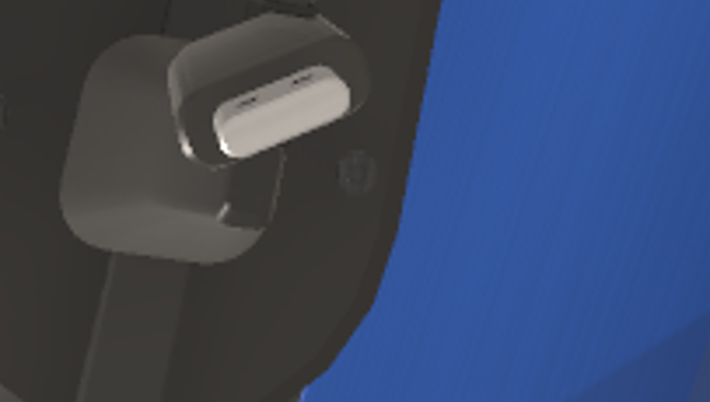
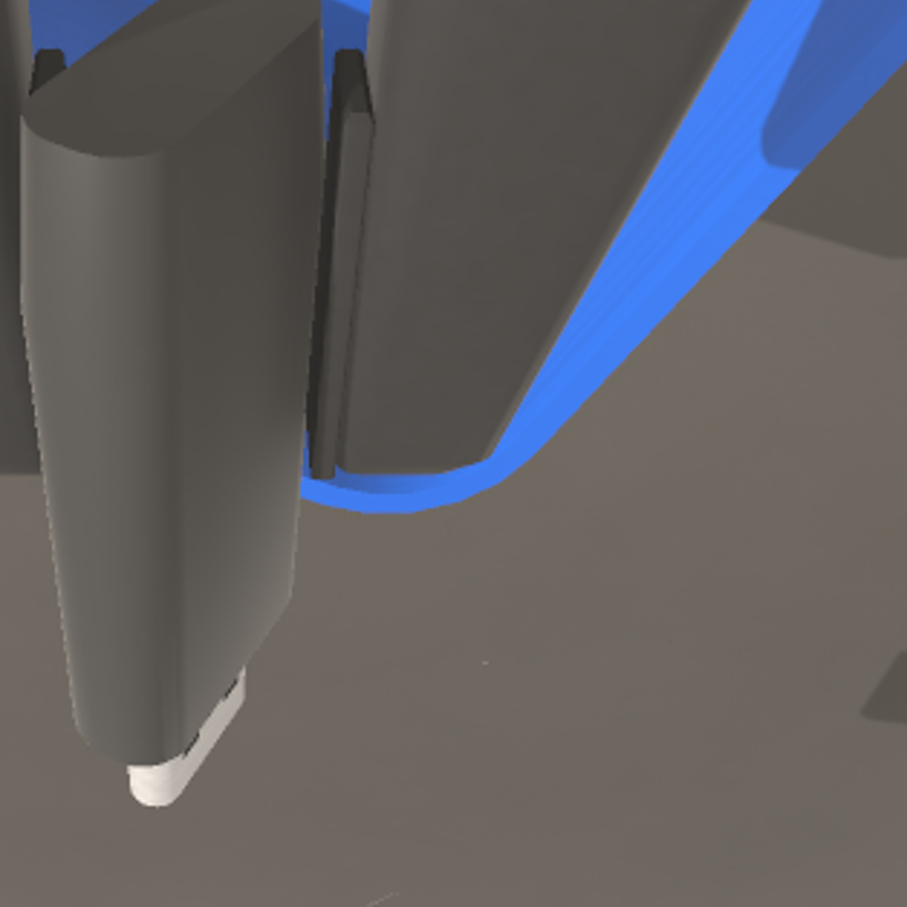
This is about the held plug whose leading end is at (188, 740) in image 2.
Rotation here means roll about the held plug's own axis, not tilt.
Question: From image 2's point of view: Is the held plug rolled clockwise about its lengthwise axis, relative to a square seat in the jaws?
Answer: Yes
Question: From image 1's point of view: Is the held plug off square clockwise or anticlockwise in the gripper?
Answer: Anticlockwise
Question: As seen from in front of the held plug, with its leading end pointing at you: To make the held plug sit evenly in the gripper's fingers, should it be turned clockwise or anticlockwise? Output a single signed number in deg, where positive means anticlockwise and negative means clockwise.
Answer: -31
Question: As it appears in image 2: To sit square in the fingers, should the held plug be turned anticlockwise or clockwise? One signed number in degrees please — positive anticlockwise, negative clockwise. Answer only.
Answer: 31
